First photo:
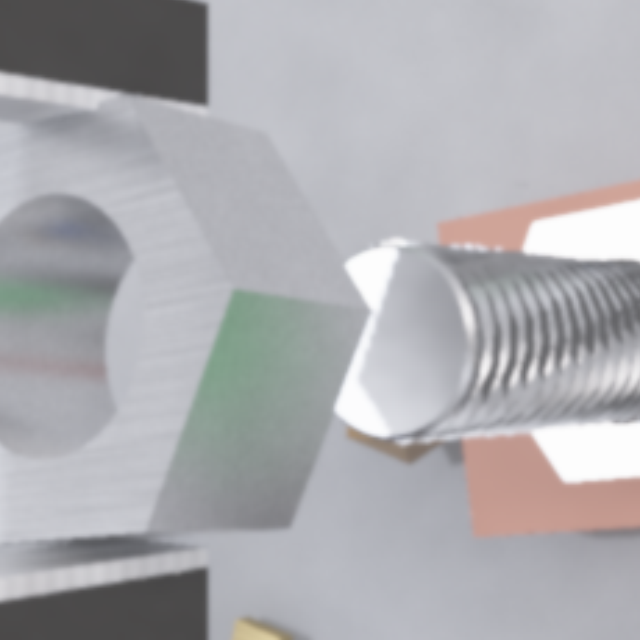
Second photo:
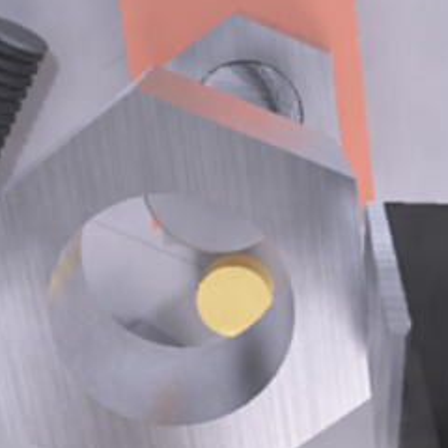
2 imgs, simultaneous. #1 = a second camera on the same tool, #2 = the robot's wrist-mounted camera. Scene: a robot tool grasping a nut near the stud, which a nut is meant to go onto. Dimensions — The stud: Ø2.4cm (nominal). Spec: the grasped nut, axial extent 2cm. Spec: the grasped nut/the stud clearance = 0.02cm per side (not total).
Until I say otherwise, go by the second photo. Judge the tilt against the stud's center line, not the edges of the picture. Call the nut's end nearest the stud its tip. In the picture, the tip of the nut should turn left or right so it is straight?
right
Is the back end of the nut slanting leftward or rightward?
It slants rightward.
